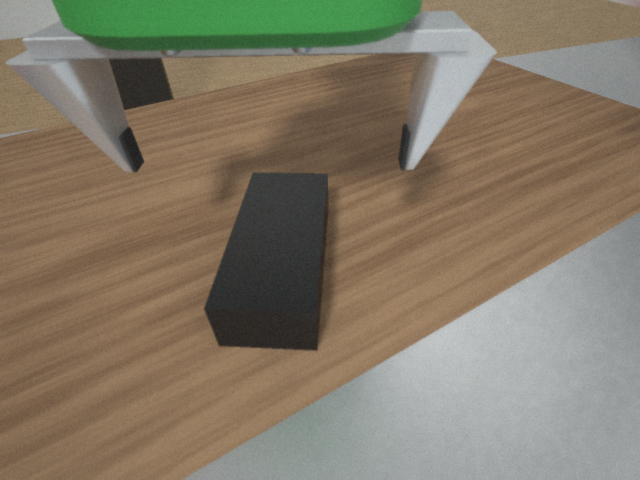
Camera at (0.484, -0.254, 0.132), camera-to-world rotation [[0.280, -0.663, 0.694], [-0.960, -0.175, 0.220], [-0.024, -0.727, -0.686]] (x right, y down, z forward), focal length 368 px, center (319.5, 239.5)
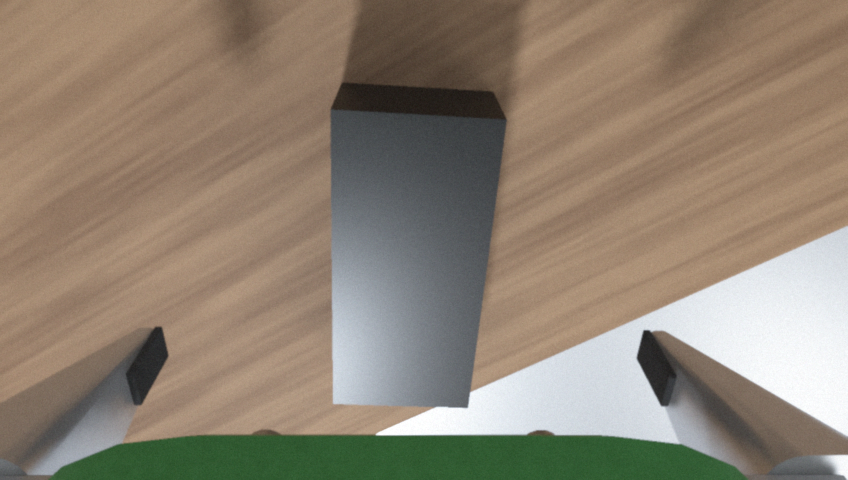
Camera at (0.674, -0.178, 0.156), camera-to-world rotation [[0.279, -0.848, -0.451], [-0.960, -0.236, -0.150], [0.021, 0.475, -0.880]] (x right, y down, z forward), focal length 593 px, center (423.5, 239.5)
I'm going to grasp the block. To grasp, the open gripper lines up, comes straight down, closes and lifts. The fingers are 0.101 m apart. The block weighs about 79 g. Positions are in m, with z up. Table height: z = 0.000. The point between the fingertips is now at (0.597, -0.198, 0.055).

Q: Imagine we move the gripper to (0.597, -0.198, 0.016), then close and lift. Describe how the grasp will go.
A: It's held firmly, and lifts cleanly.

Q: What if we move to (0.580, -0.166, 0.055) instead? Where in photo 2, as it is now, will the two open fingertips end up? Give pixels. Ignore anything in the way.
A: (4, 370) and (470, 372)

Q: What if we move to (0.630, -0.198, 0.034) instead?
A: (213, 163) and (673, 170)

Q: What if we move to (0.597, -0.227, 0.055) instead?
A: (298, 368) and (753, 370)

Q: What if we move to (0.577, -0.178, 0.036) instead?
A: (104, 338) and (507, 340)

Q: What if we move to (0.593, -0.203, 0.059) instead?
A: (182, 372) and (658, 374)

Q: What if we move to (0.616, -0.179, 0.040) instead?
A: (107, 210) and (575, 216)

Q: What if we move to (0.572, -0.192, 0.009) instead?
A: (192, 306) and (531, 308)
